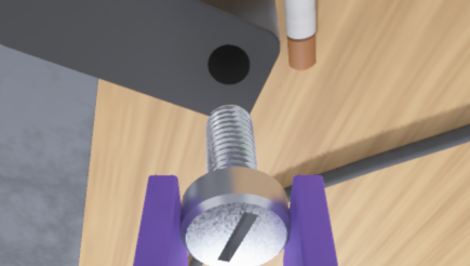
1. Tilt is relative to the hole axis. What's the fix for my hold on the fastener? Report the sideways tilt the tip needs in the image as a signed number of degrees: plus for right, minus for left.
3°
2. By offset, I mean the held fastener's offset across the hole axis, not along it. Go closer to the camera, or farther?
Farther.
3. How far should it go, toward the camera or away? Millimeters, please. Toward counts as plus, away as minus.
-3.5 mm
